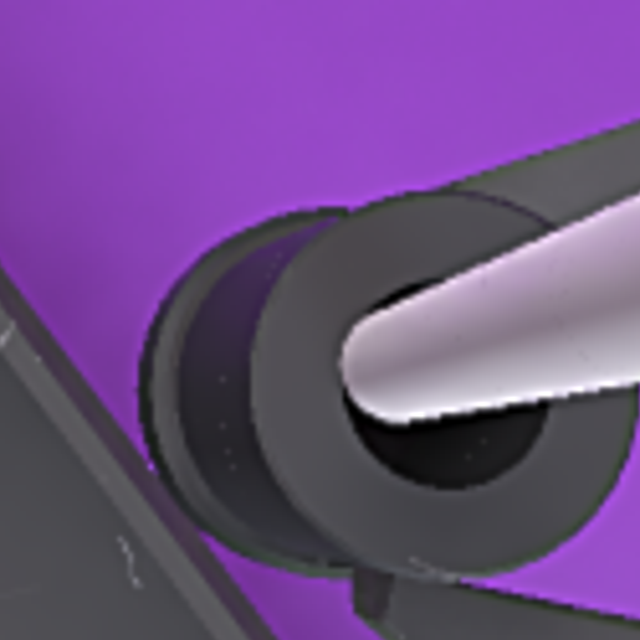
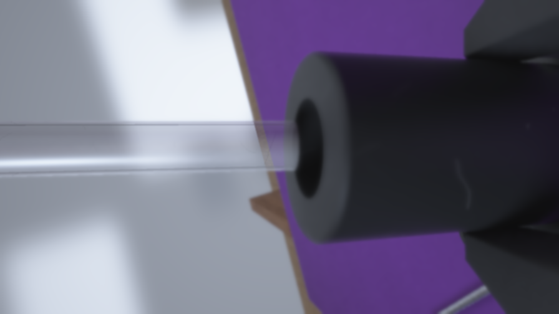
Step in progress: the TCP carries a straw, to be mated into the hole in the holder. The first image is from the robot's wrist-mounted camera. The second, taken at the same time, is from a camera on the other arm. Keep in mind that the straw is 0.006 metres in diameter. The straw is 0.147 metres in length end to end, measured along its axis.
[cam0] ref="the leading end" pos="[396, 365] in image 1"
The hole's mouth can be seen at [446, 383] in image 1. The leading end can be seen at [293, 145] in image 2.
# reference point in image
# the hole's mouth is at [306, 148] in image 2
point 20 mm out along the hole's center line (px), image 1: [542, 376]
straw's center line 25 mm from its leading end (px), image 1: [473, 341]
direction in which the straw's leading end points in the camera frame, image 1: [0.09, 0.12, 0.99]
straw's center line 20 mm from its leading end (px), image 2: [119, 147]
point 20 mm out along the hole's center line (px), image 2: [116, 152]
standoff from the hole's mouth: 0.7 mm
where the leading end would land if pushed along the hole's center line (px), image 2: [298, 145]
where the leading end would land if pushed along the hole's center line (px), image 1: [394, 365]
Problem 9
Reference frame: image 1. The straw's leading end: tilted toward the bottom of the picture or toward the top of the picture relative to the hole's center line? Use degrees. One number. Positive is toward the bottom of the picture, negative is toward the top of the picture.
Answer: 1
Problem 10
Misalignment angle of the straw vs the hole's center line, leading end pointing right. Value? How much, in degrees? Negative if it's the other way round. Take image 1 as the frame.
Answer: 4
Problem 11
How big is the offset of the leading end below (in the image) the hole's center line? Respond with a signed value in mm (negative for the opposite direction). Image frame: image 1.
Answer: -1.0
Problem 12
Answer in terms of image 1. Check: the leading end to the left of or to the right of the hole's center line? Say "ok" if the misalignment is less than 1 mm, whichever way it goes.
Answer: left
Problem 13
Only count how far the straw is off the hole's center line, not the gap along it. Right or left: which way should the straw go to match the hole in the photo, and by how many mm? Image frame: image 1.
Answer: Right, 2.9 mm
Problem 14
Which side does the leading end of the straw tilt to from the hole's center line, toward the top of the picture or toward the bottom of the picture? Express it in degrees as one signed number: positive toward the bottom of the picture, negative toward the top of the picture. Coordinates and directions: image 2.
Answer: 0
